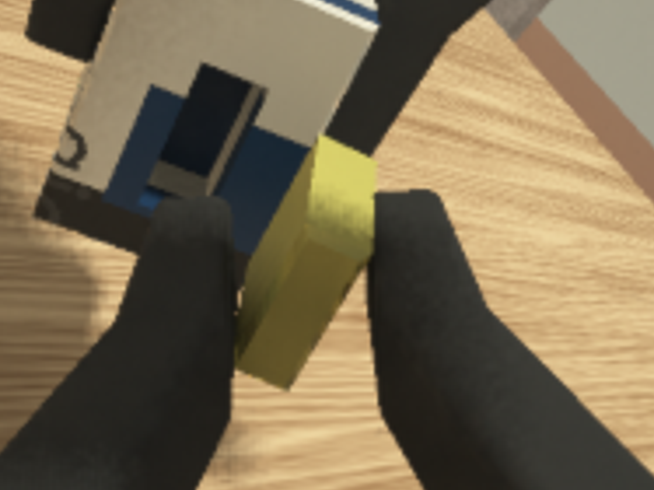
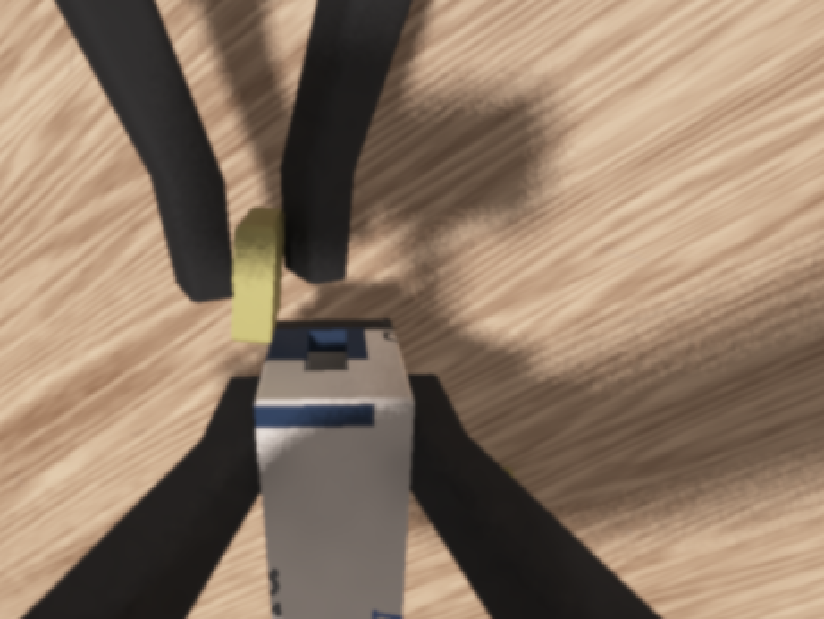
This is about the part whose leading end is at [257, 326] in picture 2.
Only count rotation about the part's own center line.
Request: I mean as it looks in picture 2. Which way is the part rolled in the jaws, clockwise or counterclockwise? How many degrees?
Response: 27° clockwise
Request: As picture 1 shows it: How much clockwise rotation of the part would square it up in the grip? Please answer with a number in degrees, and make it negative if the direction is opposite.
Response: -27
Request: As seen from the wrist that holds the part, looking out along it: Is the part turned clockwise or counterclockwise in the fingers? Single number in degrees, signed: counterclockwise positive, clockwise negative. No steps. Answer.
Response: -27
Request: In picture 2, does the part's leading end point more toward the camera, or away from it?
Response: away
